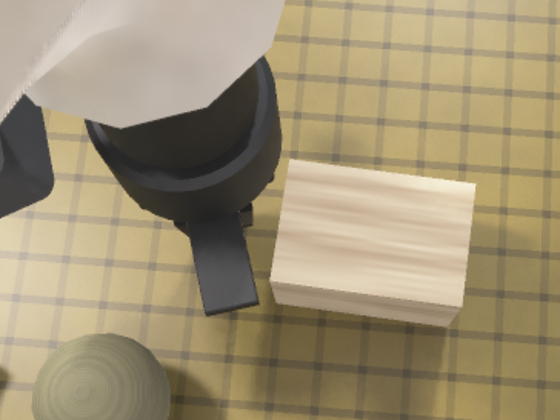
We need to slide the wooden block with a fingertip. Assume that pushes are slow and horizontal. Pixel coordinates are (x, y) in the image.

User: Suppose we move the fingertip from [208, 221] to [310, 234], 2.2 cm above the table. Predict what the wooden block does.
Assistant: It slides along with almost no turn.

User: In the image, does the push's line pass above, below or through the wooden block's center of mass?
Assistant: Through it

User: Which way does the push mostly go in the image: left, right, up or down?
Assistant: right
